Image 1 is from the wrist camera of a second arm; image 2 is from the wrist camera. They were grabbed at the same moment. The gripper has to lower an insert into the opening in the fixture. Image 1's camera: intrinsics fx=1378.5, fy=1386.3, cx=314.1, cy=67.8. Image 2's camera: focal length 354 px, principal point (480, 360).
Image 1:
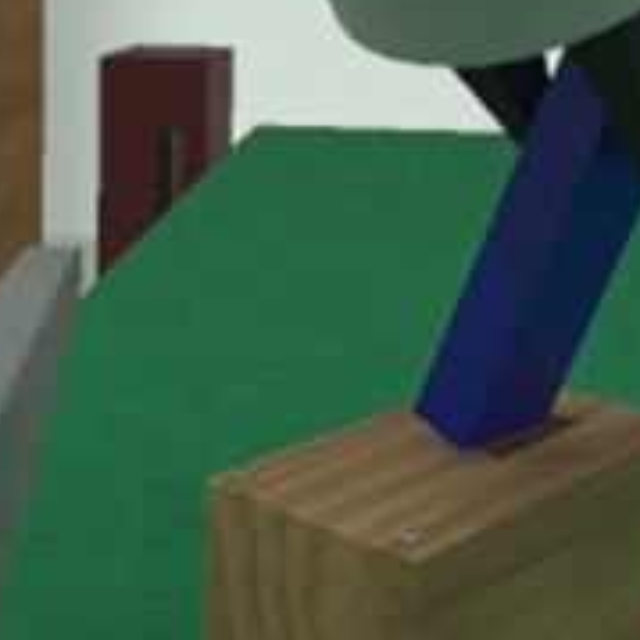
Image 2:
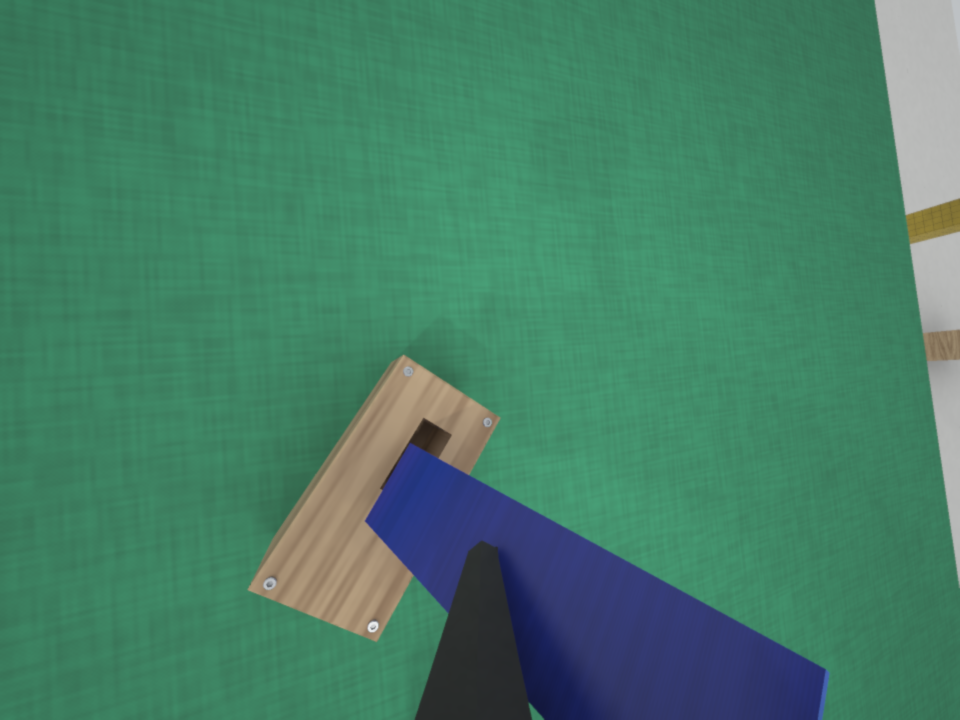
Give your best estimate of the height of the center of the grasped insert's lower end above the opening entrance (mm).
5.7

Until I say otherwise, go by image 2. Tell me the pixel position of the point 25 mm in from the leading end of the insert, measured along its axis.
(434, 512)

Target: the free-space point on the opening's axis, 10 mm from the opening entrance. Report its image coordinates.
(421, 465)

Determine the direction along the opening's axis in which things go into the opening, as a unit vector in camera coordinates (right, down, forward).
[-0.35, 0.07, 0.93]

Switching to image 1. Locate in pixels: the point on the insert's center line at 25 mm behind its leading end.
(521, 322)

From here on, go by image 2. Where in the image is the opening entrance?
(417, 460)

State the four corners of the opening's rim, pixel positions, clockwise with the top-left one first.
(423, 417), (452, 434), (411, 505), (379, 488)

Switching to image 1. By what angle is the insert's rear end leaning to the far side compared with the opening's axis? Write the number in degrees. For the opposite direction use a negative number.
-9.7

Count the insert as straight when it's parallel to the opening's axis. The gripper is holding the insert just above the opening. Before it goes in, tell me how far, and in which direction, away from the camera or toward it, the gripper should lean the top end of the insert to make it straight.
9.7 degrees, away from the camera

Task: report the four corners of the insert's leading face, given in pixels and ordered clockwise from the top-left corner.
(411, 411), (497, 385), (546, 422), (462, 452)

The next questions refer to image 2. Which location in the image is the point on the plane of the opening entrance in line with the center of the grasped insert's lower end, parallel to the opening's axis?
(399, 483)

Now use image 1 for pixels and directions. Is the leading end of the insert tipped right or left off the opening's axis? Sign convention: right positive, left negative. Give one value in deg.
-19.7

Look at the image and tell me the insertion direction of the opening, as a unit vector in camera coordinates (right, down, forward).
[-0.02, 1.00, 0.08]

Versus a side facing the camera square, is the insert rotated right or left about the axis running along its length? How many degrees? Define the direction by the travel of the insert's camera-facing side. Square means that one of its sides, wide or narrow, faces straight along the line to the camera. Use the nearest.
25.8° left

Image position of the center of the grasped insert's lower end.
(480, 417)

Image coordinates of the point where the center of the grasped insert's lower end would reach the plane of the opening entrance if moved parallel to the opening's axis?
(479, 441)

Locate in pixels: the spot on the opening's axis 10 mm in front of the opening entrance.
(515, 388)

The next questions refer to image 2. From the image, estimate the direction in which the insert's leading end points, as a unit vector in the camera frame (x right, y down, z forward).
[-0.64, -0.09, 0.76]

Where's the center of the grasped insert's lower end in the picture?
(401, 487)

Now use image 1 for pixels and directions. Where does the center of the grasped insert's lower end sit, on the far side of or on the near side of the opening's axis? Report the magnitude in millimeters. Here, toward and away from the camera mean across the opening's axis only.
8.9 mm to the near side

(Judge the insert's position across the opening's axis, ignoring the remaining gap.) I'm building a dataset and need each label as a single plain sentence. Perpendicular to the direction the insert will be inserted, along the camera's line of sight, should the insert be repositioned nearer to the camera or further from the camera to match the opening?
It should be repositioned further from the camera.

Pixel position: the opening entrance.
(514, 430)
